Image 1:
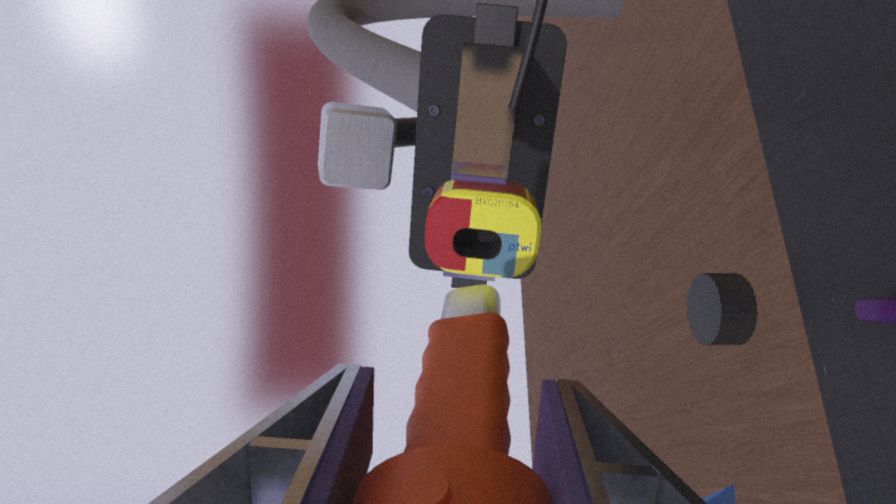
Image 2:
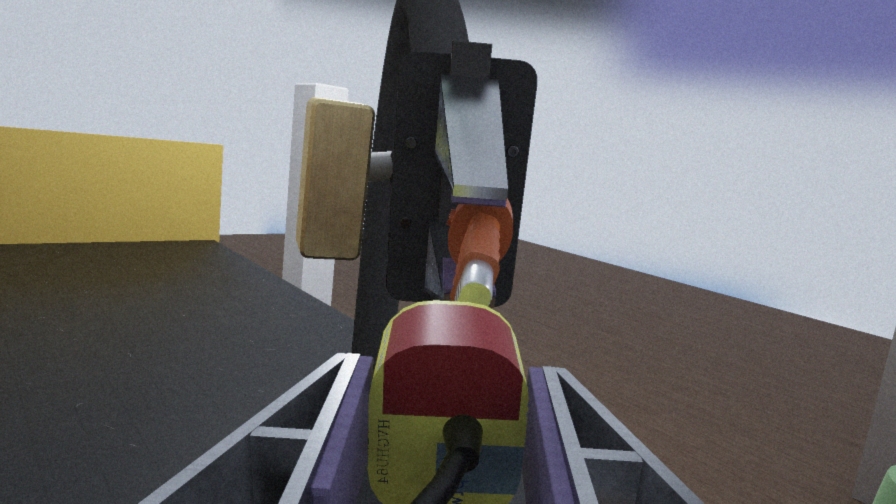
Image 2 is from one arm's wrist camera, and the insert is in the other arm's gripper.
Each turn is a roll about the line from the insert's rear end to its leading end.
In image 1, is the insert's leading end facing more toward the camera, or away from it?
away
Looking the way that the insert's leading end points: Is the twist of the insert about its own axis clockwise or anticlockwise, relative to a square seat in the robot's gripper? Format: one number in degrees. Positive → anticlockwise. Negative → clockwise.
+14
